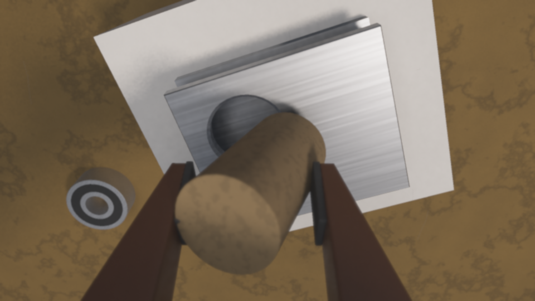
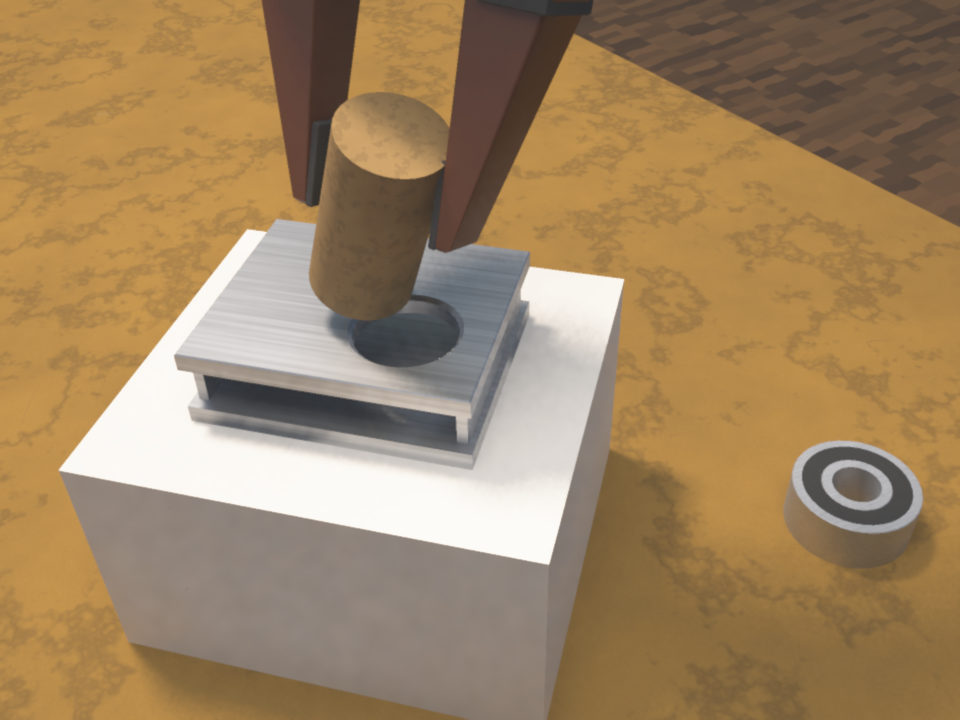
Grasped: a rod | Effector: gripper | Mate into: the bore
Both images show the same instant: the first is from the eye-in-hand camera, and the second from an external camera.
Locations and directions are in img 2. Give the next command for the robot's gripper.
Swing the rod's tail end 12° to the left and 16° away from the viewer, pivoting on its tip. Move the rod 10.5 mm to the right and 11.4 mm toward the viewer. Then guide it straight in.

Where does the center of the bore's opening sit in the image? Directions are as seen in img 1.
(247, 133)

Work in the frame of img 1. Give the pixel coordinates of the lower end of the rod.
(287, 149)

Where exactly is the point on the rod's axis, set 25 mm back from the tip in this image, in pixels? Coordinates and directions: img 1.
(264, 178)

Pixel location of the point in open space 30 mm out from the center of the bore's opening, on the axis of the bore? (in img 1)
(242, 172)

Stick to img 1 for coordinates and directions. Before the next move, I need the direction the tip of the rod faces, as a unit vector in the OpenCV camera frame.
[0.34, -0.37, 0.86]

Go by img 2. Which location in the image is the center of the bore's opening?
(405, 329)

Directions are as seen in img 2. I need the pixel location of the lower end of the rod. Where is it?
(361, 278)

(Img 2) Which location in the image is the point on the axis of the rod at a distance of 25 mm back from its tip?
(375, 215)

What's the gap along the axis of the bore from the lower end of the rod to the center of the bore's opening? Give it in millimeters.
10.1 mm

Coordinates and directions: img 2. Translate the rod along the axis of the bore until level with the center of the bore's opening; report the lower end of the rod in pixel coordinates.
(365, 307)

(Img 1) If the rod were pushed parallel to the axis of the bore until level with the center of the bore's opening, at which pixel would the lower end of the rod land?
(286, 138)

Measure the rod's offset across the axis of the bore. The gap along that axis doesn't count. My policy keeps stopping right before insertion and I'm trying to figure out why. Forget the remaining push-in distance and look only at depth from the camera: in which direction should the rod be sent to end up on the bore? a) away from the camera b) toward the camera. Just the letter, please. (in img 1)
b

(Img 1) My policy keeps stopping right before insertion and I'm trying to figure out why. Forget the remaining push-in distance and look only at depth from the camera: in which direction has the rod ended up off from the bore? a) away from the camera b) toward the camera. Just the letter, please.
a

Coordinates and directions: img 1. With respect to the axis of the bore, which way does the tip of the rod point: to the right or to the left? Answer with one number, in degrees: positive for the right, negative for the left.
20

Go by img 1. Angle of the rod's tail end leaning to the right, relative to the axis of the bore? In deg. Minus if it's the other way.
-20
